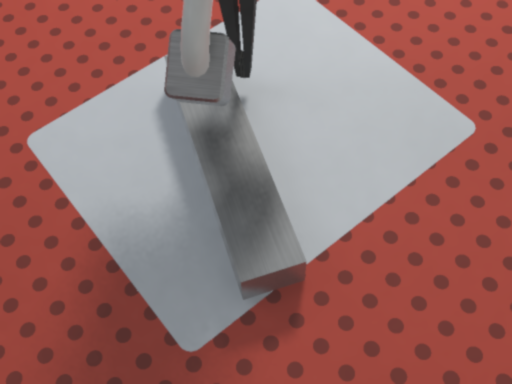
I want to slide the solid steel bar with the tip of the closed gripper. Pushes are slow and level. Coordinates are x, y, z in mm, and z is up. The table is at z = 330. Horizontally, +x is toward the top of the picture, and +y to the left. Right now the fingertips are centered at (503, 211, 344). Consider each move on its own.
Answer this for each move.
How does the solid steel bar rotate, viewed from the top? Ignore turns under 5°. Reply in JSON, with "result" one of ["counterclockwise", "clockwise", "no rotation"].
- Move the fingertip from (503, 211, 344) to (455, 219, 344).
{"result": "counterclockwise"}
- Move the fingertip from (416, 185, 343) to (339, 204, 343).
{"result": "clockwise"}
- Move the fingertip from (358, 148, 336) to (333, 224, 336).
{"result": "clockwise"}
